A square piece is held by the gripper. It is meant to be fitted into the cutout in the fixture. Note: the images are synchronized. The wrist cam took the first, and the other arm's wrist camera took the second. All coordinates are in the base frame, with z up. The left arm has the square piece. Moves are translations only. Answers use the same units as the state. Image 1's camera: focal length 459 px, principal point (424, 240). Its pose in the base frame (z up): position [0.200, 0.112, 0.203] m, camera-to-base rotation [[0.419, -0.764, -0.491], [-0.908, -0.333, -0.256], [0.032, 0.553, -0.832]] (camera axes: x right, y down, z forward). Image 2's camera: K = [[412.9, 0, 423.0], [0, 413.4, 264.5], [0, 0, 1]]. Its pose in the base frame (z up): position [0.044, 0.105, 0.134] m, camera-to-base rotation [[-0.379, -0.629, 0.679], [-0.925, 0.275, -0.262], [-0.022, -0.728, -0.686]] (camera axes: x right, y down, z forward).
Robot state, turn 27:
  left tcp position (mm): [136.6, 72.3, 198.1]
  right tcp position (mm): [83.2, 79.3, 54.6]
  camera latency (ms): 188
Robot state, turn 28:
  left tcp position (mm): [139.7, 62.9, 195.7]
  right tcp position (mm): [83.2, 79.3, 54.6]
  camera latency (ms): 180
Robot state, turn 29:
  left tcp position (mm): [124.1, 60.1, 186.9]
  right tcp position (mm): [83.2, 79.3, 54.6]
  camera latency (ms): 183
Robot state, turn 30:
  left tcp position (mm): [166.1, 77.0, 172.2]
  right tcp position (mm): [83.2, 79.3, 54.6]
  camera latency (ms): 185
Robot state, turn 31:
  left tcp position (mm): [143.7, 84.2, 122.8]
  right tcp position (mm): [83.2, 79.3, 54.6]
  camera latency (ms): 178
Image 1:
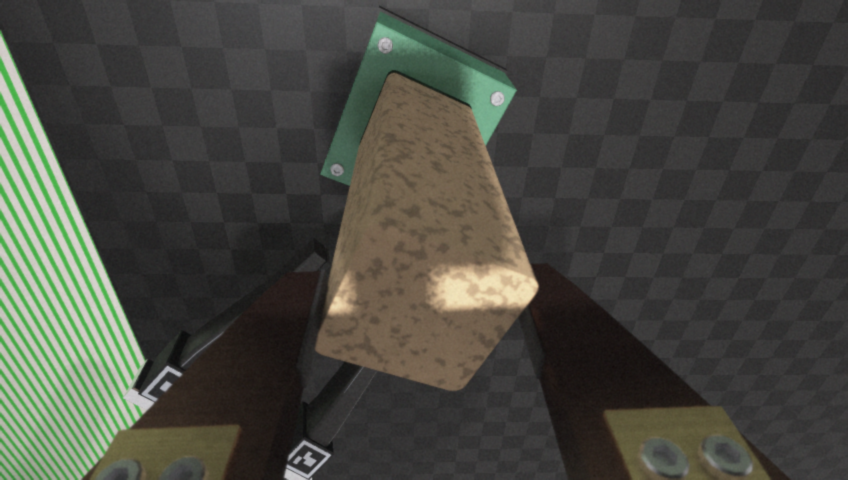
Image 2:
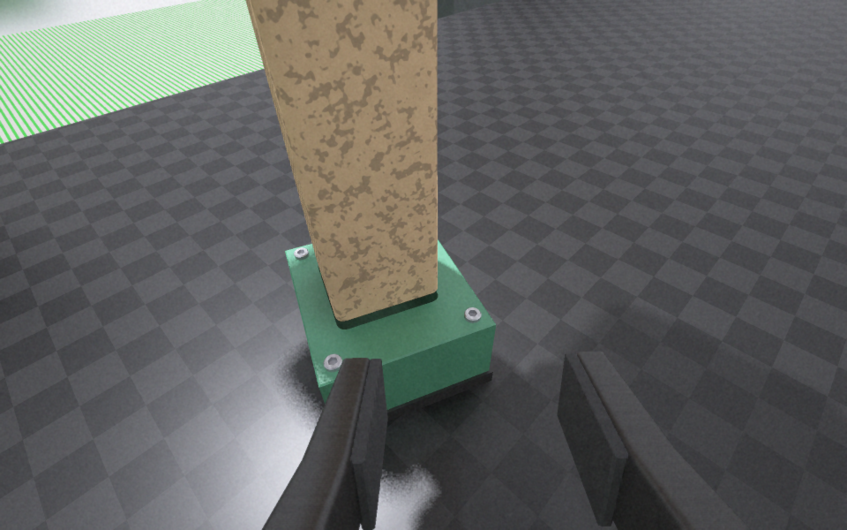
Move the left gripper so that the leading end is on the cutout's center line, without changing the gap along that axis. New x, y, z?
[143.7, 84.2, 122.8]
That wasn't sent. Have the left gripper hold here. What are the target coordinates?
[143.7, 84.2, 122.8]
